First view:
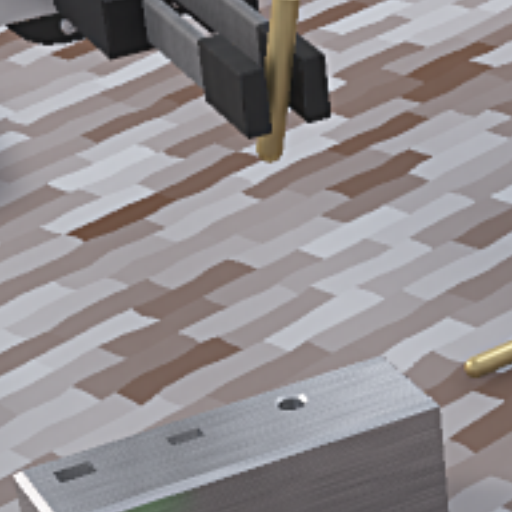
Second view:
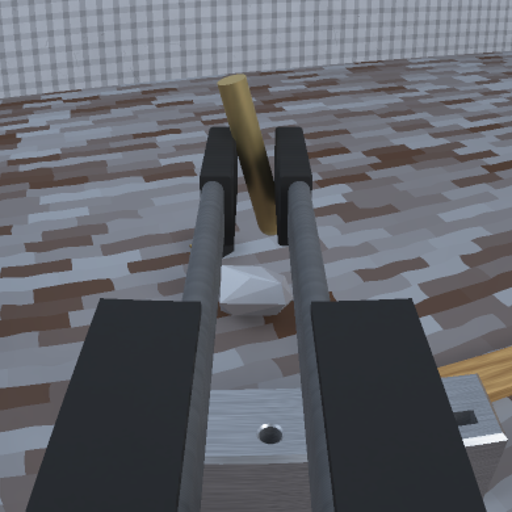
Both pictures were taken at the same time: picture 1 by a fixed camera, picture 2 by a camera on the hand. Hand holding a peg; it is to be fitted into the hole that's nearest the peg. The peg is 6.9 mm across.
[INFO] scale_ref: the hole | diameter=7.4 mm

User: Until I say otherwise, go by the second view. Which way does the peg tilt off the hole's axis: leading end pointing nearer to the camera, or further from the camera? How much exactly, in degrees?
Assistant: 1° further
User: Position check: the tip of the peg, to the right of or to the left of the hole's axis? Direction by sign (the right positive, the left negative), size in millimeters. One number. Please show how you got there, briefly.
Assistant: Leading end at (274,233), hole at (270,433)
Gap along the axis ≈ 72.0 mm
Pushed straight in, it lands at (270,421)
Its miss has a component of 0.3 px to the left
Scale that way ≈ 3.15 px/mm
Offset = 0.3 / 3.15 = 0.1 mm
Answer: -0.1
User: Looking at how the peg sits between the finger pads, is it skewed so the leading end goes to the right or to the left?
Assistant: Right
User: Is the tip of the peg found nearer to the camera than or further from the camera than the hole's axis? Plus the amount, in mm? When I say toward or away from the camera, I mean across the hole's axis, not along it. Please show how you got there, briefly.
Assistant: The second view: leading end at (274,233), hole at (270,433)
The first view: leading end at (268,162), hole at (291,402)
Let g be the gap along the axis, d the offset away from the second view's camera, and s the offset to the right in the second view
s ≈ -0.1 mm
In the second view it looks 50.5 mm out along the axis: 0.65 g + 0.76 d = 50.5
In the first view it looks 60.3 mm out along the axis: 0.87 g - 0.47 d - 0.15 s = 60.3
Solving: g = 71.9 mm, d = 4.9 mm
Answer: 4.9 mm further
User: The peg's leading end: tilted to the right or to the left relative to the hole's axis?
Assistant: Right
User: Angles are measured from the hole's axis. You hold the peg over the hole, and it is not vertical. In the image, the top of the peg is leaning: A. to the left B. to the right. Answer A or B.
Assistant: A
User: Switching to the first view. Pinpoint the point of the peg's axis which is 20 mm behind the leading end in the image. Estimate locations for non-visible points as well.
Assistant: (276,84)
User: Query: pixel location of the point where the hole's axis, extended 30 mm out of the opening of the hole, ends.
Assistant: (278,303)
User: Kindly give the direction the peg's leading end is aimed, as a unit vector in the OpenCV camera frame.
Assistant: [-0.14, 0.87, 0.46]
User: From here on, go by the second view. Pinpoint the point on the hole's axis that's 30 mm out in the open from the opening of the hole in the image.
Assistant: (272,367)
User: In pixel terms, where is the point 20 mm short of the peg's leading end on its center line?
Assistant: (255,164)
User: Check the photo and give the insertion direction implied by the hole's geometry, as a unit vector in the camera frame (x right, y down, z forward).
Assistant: [0.00, 0.94, 0.35]
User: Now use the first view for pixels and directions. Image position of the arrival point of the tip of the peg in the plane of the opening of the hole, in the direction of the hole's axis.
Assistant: (298,410)
